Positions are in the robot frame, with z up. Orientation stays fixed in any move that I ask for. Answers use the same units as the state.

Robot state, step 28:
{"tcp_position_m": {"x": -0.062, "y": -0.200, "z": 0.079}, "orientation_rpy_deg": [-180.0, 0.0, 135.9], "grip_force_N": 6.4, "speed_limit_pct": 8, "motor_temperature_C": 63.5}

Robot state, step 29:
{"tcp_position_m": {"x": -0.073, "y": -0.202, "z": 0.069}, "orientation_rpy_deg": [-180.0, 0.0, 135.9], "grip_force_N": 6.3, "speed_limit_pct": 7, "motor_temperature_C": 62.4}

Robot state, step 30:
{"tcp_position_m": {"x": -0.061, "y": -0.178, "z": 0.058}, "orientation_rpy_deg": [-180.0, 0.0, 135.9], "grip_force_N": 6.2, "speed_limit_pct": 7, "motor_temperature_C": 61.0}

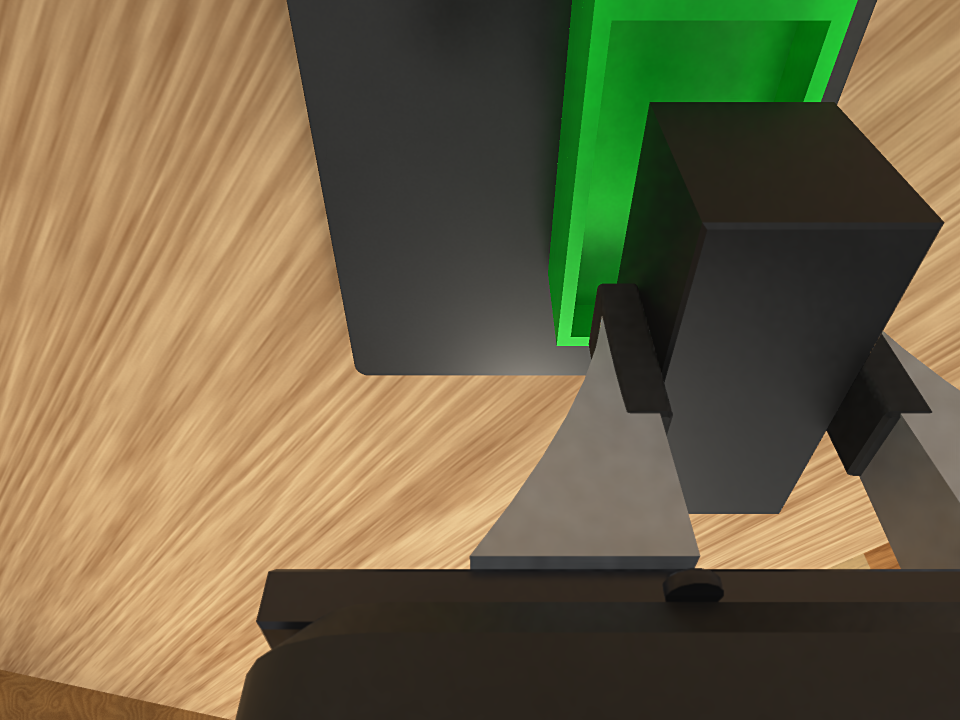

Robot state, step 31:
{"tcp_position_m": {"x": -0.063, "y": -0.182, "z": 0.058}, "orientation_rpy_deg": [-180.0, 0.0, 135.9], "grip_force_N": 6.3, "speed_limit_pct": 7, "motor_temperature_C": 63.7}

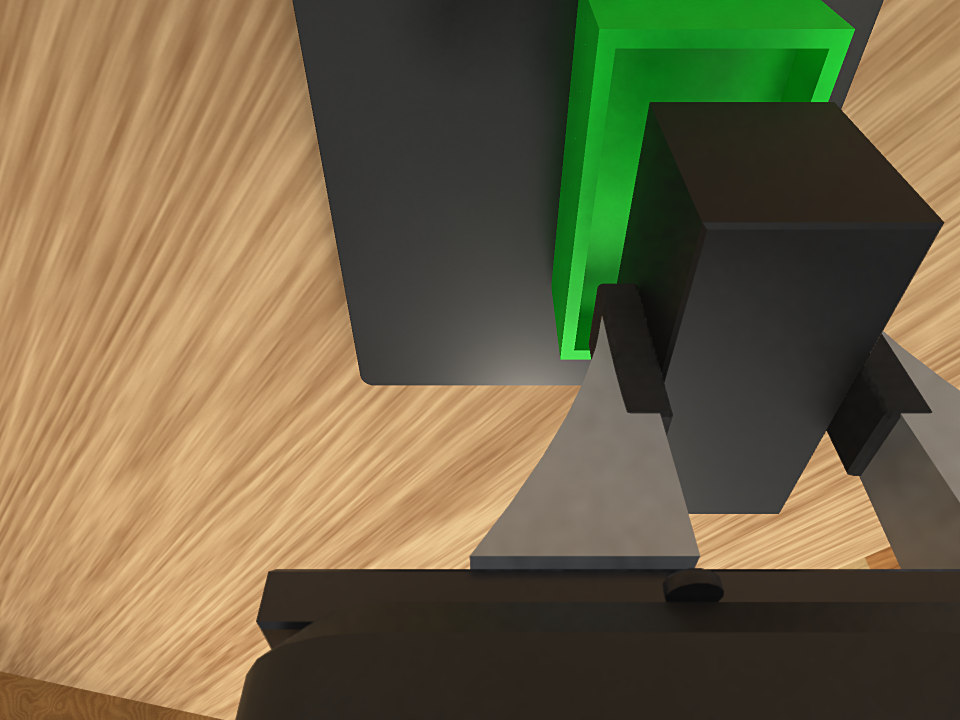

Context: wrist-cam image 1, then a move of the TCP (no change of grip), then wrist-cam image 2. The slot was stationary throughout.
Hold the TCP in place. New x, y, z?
{"x": -0.063, "y": -0.182, "z": 0.058}
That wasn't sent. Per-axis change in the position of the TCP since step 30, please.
{"x": -0.002, "y": -0.004, "z": 0.000}
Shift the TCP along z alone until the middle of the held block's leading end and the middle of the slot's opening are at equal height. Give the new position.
{"x": -0.063, "y": -0.182, "z": 0.048}
